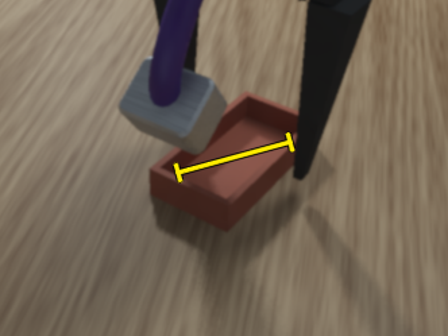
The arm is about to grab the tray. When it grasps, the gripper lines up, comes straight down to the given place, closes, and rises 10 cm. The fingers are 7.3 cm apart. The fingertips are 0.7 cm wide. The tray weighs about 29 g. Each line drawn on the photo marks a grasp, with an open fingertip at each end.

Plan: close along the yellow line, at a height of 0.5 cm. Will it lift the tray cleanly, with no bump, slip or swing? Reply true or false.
false
